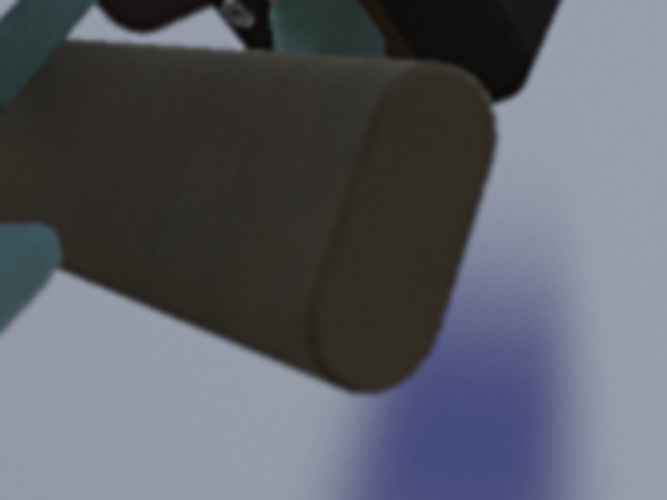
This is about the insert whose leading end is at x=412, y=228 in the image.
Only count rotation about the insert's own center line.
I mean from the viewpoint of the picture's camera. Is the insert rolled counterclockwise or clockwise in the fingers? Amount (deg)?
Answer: 28 degrees counterclockwise
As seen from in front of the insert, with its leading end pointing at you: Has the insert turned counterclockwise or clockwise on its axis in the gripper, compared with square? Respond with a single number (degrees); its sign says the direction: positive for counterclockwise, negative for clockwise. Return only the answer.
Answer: 28
